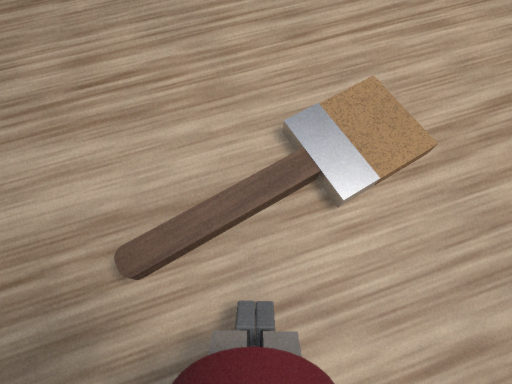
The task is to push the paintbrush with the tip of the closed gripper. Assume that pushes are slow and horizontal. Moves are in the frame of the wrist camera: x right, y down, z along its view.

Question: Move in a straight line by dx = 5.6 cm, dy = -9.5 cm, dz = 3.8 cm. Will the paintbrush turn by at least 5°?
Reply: Yes

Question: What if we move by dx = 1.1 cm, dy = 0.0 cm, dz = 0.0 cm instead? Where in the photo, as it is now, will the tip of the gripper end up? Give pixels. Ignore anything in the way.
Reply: (277, 316)

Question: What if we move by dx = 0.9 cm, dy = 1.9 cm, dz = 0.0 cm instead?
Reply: (272, 354)
